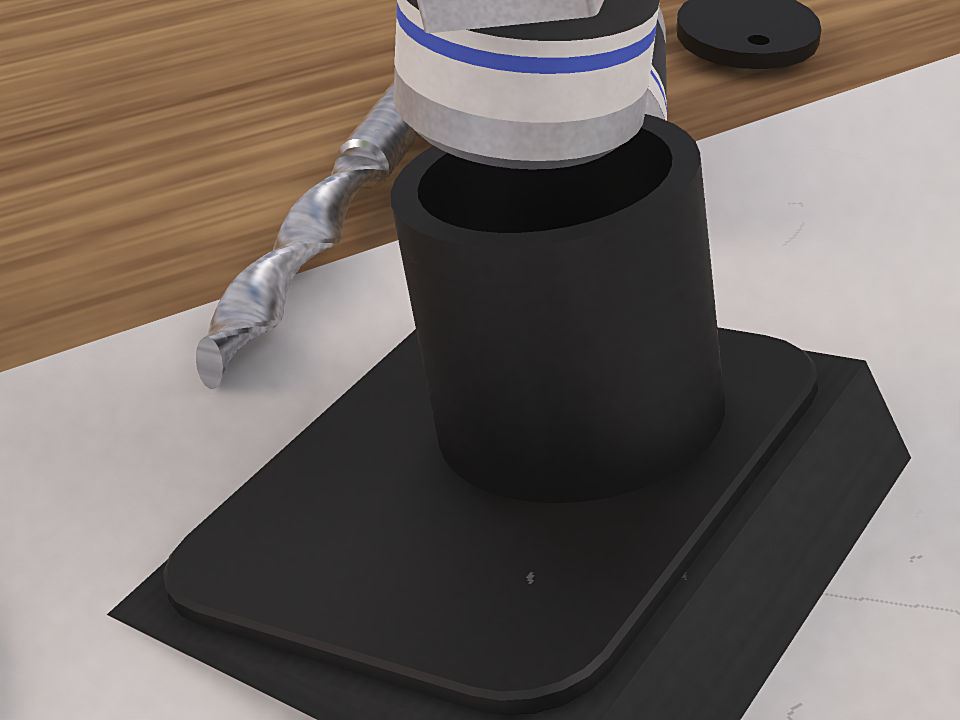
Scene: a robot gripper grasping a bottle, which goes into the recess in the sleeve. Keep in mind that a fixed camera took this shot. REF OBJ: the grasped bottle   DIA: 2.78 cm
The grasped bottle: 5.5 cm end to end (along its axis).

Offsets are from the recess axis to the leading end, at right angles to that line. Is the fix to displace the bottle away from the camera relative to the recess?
Yes
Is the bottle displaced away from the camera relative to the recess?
No
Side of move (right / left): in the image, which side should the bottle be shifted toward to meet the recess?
Right
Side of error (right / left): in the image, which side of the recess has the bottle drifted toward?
Left
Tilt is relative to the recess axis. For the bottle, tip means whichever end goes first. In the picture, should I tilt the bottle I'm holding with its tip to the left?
No
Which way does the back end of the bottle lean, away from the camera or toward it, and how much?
Toward the camera, 3 degrees.
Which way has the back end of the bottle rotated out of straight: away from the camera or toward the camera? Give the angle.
Toward the camera, 3°
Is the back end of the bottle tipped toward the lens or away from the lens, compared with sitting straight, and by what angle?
Toward the lens, 3°
